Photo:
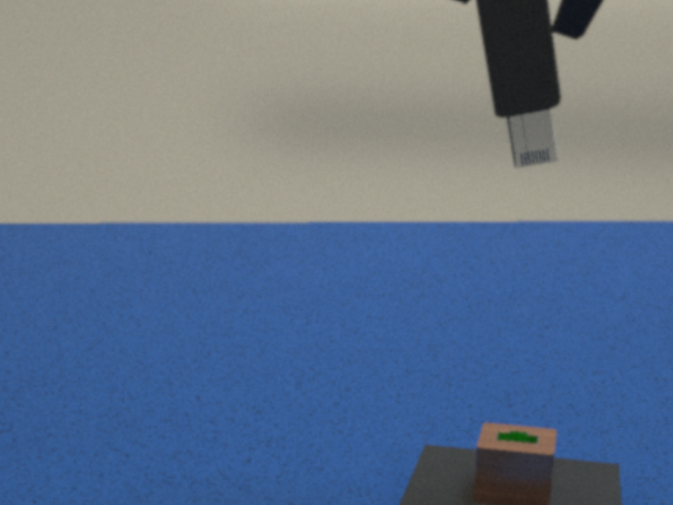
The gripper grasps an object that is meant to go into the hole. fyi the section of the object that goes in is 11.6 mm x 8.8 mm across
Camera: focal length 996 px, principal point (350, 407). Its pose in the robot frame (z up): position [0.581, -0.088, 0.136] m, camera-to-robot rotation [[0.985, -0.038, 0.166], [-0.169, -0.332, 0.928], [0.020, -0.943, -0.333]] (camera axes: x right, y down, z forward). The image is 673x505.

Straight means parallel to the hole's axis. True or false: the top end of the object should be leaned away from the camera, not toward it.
True

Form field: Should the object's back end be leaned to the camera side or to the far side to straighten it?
The back end should be leaned 11° to the far side.

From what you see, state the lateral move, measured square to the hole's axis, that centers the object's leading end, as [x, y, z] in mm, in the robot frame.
[0.9, -0.4, 0.0]

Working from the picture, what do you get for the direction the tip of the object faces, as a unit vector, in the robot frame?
[0.27, 0.10, -0.96]

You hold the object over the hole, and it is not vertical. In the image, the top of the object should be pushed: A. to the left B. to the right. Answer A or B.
B

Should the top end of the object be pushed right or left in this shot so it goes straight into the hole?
Right.

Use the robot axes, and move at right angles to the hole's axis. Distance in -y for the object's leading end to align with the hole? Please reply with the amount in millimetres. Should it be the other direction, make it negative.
+0.4

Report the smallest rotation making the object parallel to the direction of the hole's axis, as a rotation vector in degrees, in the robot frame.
[-6, 16, 0]
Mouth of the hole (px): (517, 438)
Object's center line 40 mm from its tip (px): (513, 10)
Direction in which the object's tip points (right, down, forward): [0.23, 0.86, 0.45]

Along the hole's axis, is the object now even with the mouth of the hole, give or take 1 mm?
No
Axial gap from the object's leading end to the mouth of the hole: 81.5 mm
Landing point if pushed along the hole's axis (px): (514, 437)
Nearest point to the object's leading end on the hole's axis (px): (540, 161)
